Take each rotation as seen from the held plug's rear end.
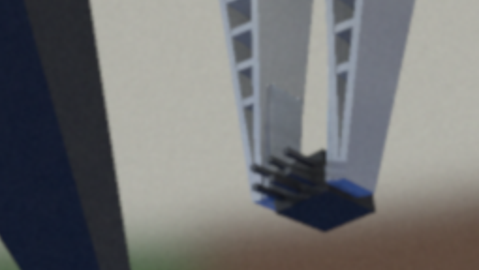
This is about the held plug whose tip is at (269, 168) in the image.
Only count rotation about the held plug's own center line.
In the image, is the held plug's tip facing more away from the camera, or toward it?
toward
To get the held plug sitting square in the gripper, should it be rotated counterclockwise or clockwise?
counterclockwise
